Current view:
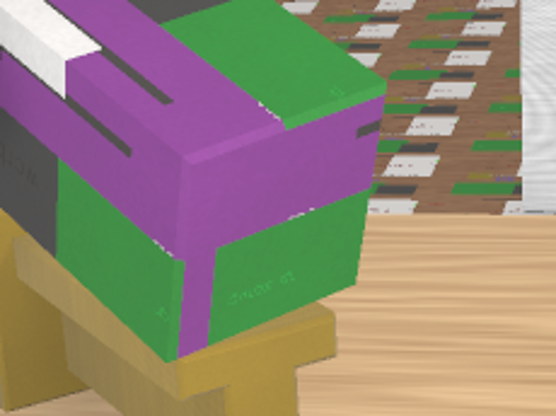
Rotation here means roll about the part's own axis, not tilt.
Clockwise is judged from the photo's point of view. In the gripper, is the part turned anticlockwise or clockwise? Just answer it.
anticlockwise

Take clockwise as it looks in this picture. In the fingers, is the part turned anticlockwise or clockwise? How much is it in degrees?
anticlockwise, 9°

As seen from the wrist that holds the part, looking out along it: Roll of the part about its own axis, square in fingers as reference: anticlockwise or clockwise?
clockwise
